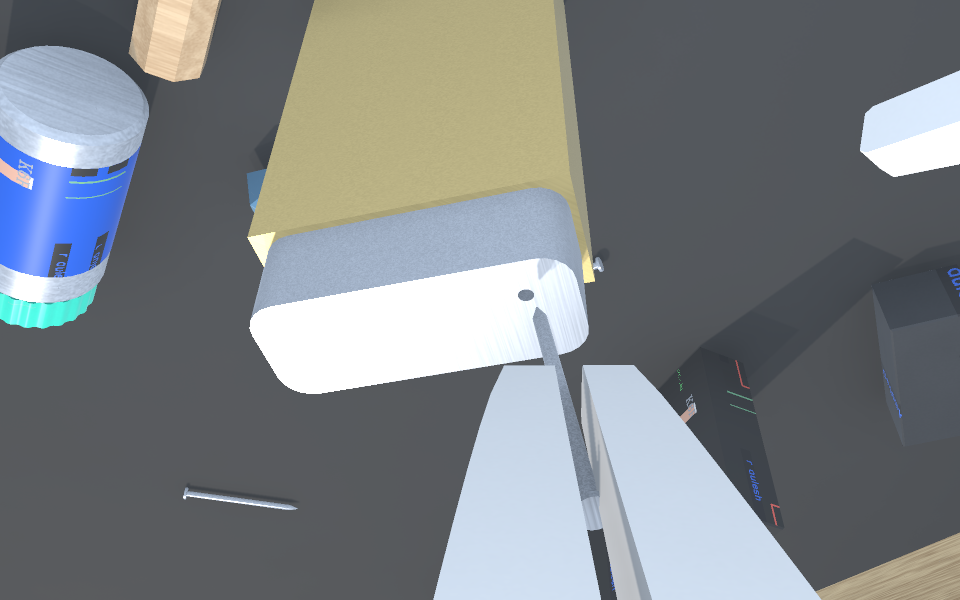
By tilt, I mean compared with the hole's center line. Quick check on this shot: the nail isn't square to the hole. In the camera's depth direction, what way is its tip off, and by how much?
Away from the camera, 16°
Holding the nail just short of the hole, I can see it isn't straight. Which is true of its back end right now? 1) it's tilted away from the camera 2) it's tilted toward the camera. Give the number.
2
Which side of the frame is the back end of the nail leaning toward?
Right
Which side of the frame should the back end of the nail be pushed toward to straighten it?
Left
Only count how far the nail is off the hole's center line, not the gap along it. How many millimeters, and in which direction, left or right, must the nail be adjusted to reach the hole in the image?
1.7 mm, left
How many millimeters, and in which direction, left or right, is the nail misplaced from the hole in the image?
1.7 mm, right
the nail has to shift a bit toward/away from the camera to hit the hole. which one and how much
away, 1.2 mm
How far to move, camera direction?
1.2 mm away from the camera.
